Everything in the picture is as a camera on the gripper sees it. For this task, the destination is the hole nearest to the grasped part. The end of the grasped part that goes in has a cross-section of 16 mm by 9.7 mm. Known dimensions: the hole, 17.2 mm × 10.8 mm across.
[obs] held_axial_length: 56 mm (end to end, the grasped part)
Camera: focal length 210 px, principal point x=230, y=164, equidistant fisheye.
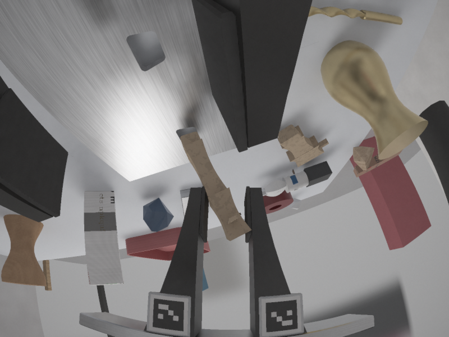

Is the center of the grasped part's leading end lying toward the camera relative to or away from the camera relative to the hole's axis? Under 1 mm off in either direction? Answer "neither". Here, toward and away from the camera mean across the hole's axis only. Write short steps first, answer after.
Leading end at x=189, y=139, hole at x=188, y=136
Gap along the axis ≈ 4.1 mm
Pushed straight in, it lands at x=188, y=133
Its miss has a component of 2.8 px toward the camera
Scale that way ≈ 1.1 px/mm
Offset = 2.8 / 1.1 = 2.5 mm
Final answer: toward
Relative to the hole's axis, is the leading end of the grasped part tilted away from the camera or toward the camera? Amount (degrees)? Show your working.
If it were straight, the grasped part would be seen about 53° from end-on
It's seen about 64° from end-on
Its back end leans 64 - 53 = 11° away from the camera, so its leading end points toward the camera
Final answer: toward, 11°
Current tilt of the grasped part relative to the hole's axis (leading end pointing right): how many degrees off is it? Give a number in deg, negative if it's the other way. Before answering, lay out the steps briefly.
Leading end at x=189, y=139
50 mm back along its center line: x=231, y=224
If it were straight, that would be at x=210, y=230
The difference has a component of 23.5 px right
At about 2.16 px/mm, that's 23.5 / 2.16 = 10.9 mm
Its back end leans asin(10.9 / 50) = 13° that way, so its leading end points left
Final answer: -13
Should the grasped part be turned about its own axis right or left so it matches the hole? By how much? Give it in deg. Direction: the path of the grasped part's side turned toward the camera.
left, 7°
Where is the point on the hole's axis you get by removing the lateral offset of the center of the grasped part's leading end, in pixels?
x=190, y=142
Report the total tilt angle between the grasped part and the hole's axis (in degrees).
16°
